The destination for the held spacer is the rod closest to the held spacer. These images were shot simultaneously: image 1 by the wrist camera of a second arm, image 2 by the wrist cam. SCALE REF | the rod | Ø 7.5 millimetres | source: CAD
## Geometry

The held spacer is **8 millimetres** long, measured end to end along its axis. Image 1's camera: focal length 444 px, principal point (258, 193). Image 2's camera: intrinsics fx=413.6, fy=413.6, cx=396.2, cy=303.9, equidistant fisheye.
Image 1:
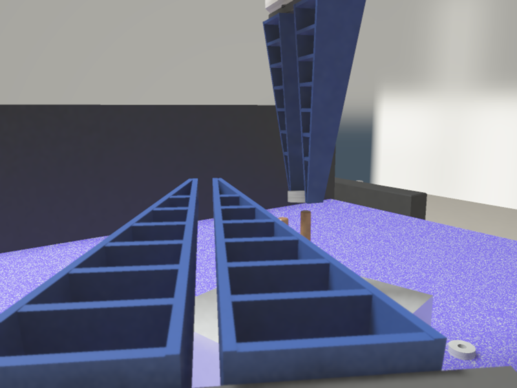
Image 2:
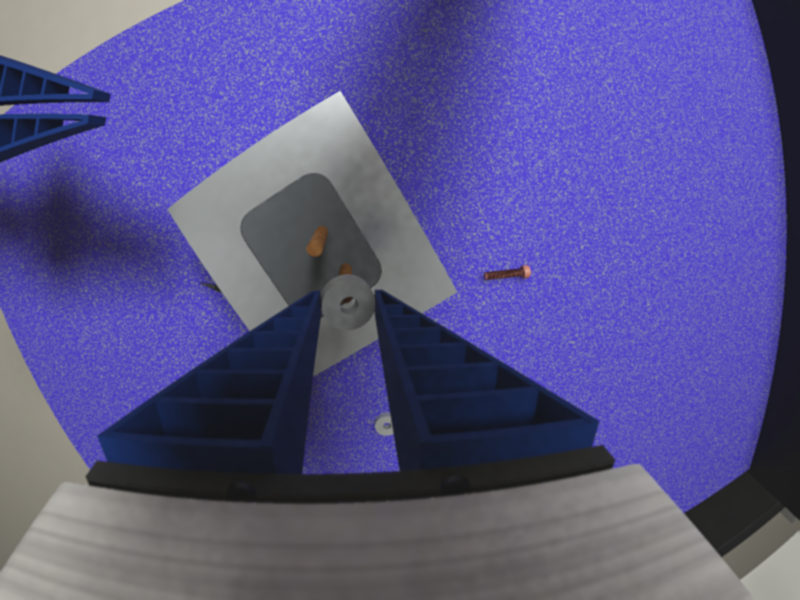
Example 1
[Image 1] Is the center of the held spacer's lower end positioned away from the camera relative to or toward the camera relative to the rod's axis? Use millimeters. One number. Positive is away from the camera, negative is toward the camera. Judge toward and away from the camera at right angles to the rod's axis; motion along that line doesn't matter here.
0.3
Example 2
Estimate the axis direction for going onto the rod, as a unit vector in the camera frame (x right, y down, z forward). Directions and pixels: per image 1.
[0.00, 0.98, 0.19]
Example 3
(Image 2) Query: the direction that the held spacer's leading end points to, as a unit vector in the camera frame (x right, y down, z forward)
[-0.27, -0.36, 0.89]
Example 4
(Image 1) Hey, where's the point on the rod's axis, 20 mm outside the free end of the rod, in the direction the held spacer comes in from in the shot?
(306, 182)
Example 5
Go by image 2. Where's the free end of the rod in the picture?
(345, 296)
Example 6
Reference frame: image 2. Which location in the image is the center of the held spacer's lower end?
(346, 299)
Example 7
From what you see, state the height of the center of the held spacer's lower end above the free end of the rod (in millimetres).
6.5 mm
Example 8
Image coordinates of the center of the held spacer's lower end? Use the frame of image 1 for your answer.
(305, 202)
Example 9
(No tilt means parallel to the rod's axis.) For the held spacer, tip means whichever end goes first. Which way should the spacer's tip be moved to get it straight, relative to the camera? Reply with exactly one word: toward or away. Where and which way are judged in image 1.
away
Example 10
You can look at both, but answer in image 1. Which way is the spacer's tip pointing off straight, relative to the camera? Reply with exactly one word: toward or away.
toward
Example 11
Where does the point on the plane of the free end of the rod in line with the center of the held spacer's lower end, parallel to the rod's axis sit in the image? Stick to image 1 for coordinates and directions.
(304, 211)
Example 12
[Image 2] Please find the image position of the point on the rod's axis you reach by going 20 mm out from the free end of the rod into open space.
(345, 310)
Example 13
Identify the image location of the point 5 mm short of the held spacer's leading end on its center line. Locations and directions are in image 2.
(348, 303)
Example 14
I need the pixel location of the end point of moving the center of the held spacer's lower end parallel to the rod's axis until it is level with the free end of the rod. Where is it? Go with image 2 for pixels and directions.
(346, 295)
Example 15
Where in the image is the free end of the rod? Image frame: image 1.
(305, 211)
